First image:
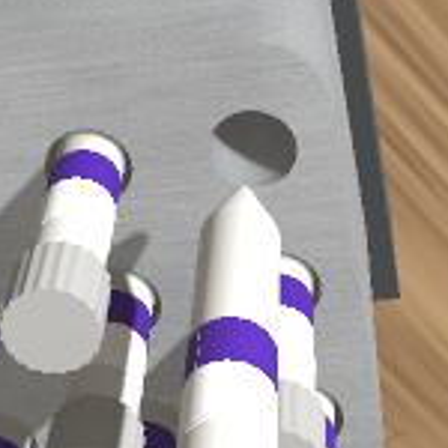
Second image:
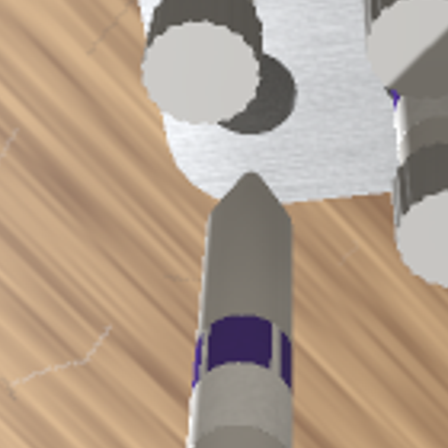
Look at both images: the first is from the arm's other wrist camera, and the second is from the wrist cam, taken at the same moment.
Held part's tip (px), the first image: [242, 194]
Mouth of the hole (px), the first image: [252, 149]
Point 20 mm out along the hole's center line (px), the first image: [248, 244]
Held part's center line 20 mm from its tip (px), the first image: [235, 303]
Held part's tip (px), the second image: [251, 180]
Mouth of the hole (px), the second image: [248, 93]
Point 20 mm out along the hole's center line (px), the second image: [242, 191]
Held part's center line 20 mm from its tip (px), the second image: [246, 298]
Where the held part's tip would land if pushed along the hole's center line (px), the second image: [255, 112]
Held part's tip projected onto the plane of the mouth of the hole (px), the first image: [246, 131]
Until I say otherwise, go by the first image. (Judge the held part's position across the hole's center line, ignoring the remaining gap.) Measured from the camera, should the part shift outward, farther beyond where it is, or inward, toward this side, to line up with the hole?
Outward
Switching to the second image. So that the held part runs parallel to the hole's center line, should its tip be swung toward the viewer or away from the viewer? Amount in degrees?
0 degrees
